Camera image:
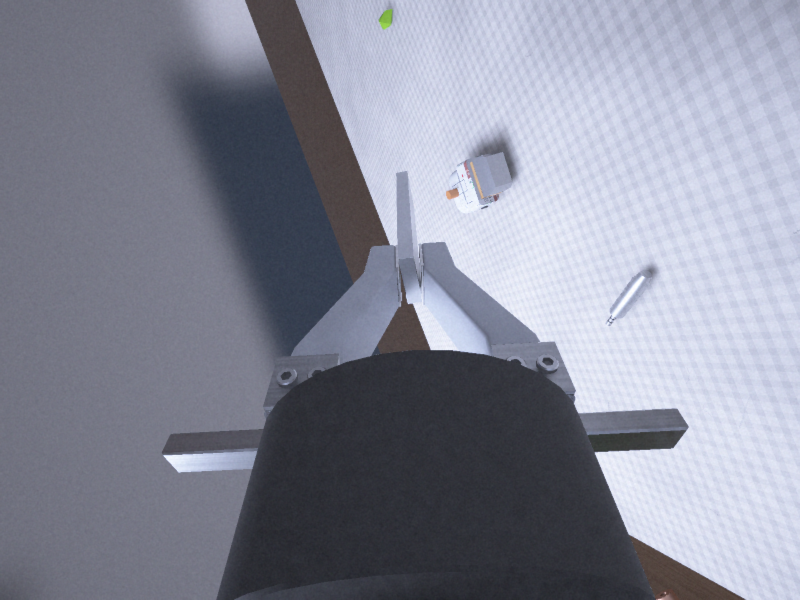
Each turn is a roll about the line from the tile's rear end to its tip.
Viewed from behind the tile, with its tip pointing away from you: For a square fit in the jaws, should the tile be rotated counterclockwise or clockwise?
Clockwise
